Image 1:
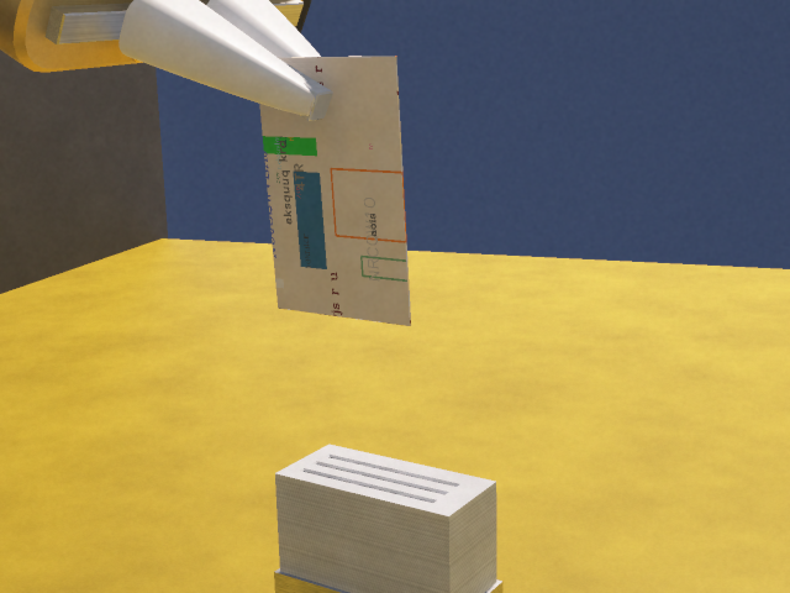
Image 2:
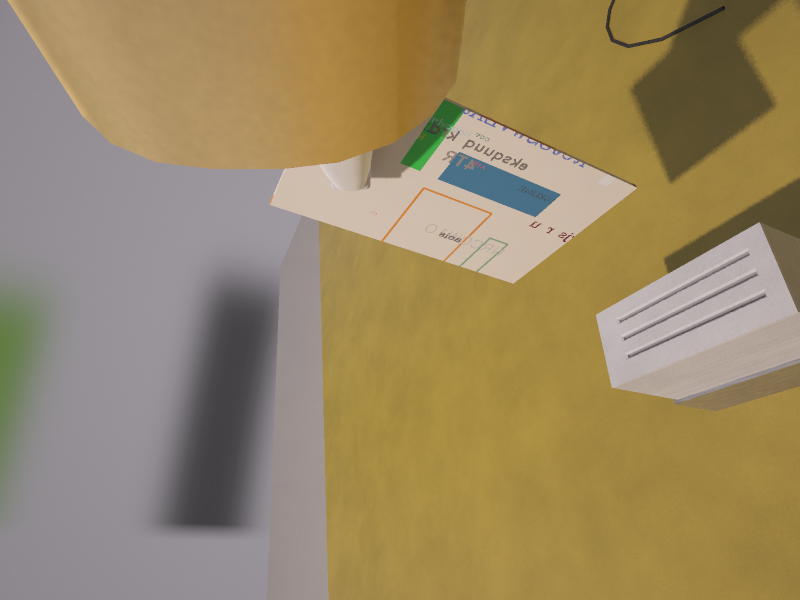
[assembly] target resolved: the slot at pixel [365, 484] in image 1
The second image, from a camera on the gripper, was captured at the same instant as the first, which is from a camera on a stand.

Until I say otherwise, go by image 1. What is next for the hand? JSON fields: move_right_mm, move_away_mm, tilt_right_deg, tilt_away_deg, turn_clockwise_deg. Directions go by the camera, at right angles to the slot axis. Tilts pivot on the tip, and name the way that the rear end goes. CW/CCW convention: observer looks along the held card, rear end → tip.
{"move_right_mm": 6.1, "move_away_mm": -5.2, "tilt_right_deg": 2, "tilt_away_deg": 2, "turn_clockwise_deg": 1}
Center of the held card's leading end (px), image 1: (342, 316)
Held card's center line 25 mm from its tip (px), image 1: (337, 244)
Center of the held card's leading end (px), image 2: (567, 240)
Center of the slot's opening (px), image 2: (675, 290)
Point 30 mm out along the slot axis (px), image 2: (615, 272)
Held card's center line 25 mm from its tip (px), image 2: (501, 215)
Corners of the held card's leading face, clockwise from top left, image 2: (516, 279), (633, 188), (633, 191), (516, 281)
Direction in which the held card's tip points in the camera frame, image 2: [0.89, 0.25, 0.38]
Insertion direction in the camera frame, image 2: [0.89, 0.20, 0.40]
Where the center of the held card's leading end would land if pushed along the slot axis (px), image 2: (695, 282)
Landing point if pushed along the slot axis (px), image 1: (348, 479)
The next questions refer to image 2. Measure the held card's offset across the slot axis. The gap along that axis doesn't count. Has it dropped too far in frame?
No
